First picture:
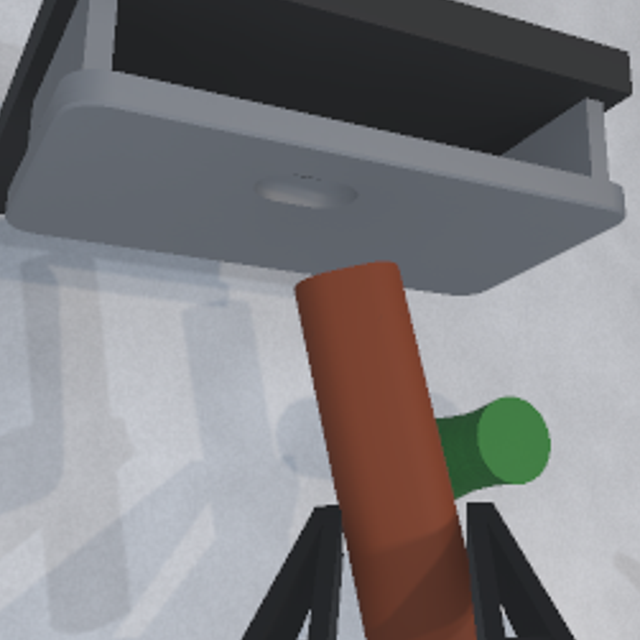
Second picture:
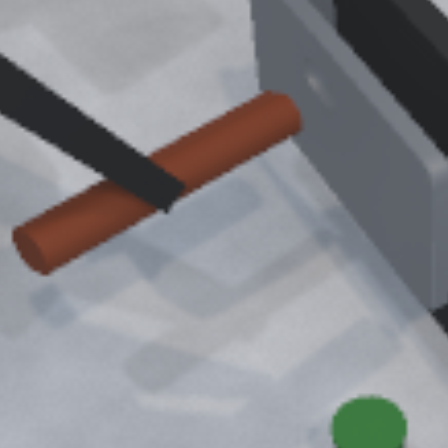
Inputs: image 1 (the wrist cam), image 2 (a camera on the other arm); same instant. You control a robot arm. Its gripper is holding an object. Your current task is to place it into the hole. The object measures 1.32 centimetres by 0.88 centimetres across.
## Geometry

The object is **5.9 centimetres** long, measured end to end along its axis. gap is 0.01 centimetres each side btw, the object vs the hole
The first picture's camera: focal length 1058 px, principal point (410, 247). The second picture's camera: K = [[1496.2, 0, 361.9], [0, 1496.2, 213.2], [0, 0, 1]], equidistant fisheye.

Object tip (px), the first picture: (346, 278)
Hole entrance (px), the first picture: (306, 192)
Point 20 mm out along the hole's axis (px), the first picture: (303, 346)
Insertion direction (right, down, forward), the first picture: [-0.02, -0.94, 0.34]
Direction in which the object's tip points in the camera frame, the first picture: [-0.23, -0.92, 0.31]
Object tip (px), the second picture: (281, 112)
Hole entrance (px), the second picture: (320, 83)
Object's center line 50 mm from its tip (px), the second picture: (72, 228)
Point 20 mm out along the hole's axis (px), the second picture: (232, 120)
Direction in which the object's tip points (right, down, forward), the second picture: [0.75, -0.46, 0.48]
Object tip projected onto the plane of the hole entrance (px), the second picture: (331, 91)
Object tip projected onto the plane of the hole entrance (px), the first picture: (347, 193)
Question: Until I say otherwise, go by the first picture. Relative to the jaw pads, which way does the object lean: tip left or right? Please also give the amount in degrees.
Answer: Left, 12.0°
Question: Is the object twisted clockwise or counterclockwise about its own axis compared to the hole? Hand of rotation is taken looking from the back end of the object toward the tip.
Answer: Counterclockwise
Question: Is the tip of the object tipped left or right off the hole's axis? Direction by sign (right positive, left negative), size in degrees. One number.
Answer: -12.3
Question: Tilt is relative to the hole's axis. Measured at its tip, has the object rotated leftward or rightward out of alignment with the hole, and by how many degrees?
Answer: Leftward, 12.3°
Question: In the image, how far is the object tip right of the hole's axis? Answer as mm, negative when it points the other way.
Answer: 5.1
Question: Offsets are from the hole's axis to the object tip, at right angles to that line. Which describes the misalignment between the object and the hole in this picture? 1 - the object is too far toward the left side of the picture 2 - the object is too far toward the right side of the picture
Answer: 2
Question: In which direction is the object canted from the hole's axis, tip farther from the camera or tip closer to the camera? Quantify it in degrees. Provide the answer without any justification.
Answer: Closer, 0.3°
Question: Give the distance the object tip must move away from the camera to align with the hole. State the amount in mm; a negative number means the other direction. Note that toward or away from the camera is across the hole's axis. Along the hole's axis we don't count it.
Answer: -0.3
